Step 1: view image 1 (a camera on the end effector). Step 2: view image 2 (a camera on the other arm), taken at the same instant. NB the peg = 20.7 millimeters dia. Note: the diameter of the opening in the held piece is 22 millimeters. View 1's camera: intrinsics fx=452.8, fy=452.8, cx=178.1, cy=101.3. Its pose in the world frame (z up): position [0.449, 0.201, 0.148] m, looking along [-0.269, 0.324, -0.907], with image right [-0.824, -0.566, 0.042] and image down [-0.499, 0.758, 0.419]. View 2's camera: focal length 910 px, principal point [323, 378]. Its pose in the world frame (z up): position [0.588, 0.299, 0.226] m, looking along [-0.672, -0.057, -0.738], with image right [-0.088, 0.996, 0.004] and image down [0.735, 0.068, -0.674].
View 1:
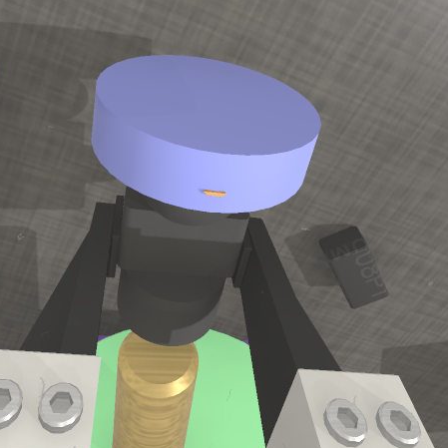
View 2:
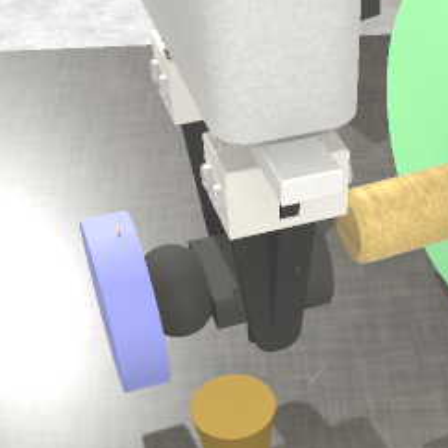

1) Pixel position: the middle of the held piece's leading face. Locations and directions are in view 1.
[166, 301]
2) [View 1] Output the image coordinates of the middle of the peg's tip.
[159, 351]
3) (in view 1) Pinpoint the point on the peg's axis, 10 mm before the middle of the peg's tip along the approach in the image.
[162, 324]
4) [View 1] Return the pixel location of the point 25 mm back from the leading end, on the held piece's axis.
[181, 227]
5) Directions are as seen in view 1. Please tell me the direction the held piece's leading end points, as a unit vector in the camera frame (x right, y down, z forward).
[-0.15, 0.90, 0.42]
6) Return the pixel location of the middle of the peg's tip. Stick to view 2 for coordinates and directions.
[347, 229]
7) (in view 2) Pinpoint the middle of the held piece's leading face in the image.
[317, 257]
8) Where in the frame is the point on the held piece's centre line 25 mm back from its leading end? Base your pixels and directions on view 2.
[231, 277]
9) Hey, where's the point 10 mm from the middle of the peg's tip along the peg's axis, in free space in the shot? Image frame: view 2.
[314, 238]
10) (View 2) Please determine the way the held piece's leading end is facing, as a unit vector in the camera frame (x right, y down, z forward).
[0.94, -0.25, 0.24]
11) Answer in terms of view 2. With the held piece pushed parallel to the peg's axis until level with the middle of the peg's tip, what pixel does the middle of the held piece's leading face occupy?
[345, 249]
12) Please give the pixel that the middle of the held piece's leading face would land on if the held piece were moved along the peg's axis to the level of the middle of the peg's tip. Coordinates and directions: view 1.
[164, 323]
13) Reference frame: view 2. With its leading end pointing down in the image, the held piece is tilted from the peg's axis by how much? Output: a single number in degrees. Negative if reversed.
2
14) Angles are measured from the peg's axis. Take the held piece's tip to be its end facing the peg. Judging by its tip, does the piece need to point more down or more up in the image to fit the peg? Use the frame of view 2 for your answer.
up
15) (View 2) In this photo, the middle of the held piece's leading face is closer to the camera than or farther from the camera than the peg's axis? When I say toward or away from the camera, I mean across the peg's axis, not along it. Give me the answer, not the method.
Farther
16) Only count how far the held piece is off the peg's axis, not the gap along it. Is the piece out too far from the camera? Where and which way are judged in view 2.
Yes
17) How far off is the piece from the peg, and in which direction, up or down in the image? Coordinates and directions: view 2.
5 mm down
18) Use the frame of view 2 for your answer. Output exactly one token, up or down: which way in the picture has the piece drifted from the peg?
down
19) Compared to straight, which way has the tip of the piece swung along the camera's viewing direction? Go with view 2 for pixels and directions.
Toward the camera
